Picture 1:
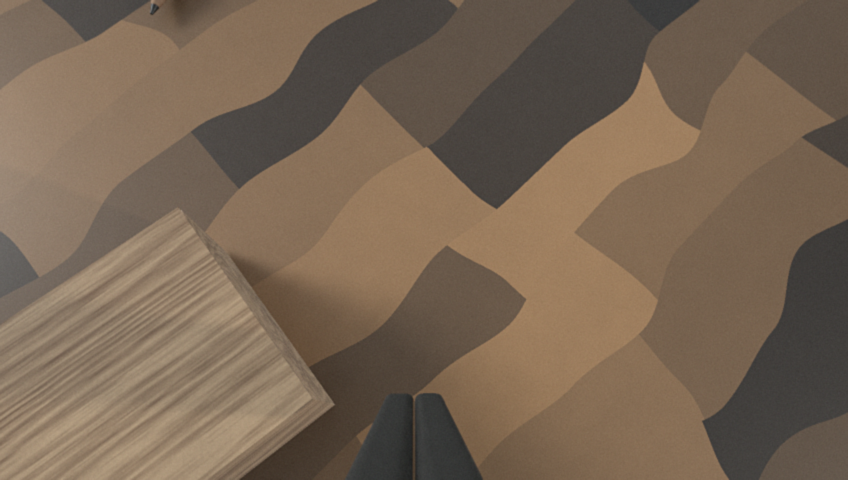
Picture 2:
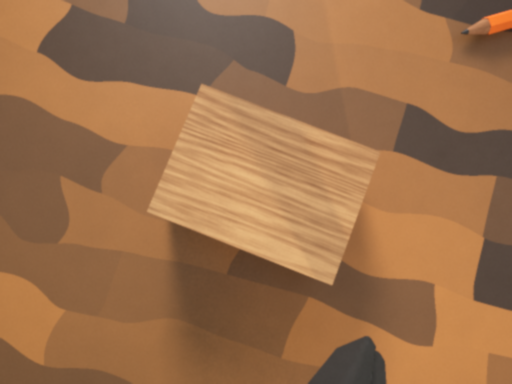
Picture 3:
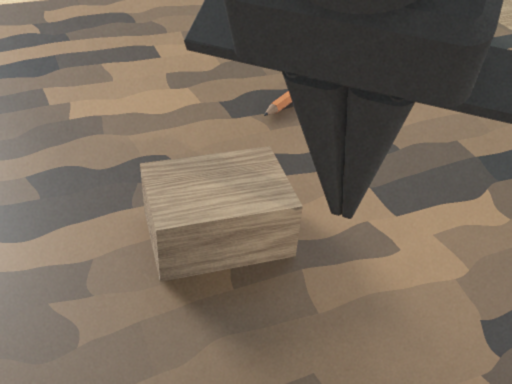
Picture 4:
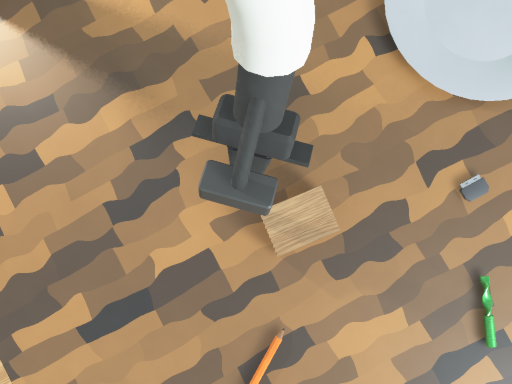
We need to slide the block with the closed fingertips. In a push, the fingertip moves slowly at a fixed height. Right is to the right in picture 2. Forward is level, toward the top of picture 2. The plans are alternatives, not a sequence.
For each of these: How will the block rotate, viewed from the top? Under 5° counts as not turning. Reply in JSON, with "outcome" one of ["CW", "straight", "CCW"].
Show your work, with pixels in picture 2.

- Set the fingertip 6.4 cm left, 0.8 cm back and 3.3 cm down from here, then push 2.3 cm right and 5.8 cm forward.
Center of mass: (263, 187)
Path: (197, 352) to (249, 220)
Looking along the push, its line passes 0.1 cm left of the center of mass.
That leaves almost no lever to turn it.
Answer: {"outcome": "straight"}

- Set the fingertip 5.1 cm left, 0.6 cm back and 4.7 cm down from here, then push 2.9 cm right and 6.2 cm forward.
Center of mass: (263, 187)
Path: (228, 339) to (288, 210)
Looking along the push, its line passes 1.5 cm right of the center of mass.
Pushing on the right turns it counterclockwise.
Answer: {"outcome": "CCW"}

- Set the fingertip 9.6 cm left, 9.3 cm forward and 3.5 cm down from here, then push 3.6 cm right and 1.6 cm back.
Center of mass: (263, 187)
Path: (133, 131) to (208, 163)
The line of the push goes through the center of mass.
That leaves almost no lever to turn it.
Answer: {"outcome": "straight"}

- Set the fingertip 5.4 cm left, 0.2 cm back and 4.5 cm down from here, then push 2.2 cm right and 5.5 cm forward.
Center of mass: (263, 187)
Path: (222, 331) to (267, 215)
Looking along the push, its line passes 0.6 cm right of the center of mass.
Pushing on the right turns it counterclockwise.
Answer: {"outcome": "CCW"}

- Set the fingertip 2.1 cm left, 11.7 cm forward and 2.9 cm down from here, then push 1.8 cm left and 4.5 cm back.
Center of mass: (263, 187)
Path: (291, 77) to (254, 171)
Looking along the push, its line passes 0.7 cm right of the center of mass.
Pushing on the right turns it counterclockwise.
Answer: {"outcome": "CCW"}
